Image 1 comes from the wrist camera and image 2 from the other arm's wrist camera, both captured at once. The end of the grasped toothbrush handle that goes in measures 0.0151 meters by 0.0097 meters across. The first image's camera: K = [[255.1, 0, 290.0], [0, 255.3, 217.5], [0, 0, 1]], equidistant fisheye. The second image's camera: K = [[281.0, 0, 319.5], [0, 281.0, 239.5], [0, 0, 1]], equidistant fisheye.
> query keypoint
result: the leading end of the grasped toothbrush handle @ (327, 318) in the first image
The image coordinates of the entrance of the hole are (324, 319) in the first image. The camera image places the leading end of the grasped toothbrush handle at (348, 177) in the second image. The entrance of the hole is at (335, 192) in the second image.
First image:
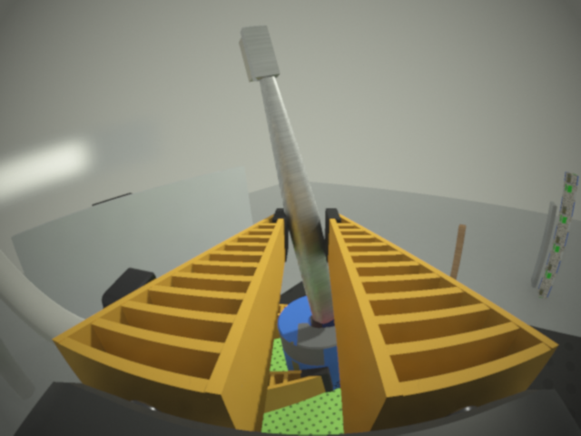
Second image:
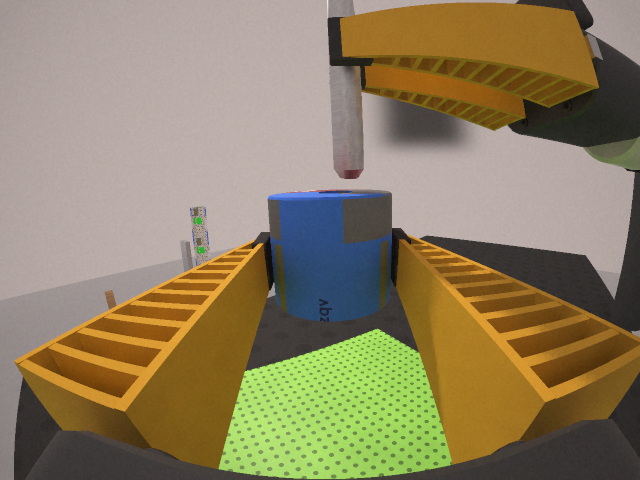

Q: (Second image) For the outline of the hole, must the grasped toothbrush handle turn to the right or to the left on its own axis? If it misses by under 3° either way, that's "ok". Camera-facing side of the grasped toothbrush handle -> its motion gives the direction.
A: left

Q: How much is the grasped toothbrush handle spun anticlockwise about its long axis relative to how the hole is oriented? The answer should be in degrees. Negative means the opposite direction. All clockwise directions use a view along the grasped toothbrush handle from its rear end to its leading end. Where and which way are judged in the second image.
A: 27

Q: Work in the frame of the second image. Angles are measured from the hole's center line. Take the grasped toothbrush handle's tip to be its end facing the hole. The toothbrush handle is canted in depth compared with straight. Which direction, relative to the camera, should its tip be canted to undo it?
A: Toward the camera

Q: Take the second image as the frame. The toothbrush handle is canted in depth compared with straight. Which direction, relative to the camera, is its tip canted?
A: Away from the camera

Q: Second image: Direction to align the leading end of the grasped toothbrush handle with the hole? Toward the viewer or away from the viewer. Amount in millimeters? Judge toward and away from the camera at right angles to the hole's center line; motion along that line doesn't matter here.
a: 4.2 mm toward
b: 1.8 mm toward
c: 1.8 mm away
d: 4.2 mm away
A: b

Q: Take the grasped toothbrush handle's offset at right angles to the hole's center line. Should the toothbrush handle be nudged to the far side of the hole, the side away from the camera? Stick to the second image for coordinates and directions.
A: No

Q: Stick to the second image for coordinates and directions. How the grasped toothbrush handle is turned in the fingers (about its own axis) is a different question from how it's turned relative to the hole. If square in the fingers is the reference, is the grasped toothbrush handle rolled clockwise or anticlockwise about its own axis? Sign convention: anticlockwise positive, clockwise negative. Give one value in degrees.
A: 27
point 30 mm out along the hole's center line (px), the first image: (320, 276)
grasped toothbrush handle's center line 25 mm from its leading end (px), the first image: (318, 281)
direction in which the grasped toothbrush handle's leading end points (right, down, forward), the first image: [0.24, 0.92, 0.30]
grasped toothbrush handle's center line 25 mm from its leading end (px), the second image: (346, 117)
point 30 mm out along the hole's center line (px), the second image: (332, 119)
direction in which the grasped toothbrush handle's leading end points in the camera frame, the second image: [0.05, 0.94, 0.34]
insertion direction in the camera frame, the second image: [0.04, 0.97, 0.22]
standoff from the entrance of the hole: 5.6 mm
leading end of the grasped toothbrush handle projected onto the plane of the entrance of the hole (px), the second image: (349, 191)
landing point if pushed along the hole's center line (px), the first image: (327, 325)
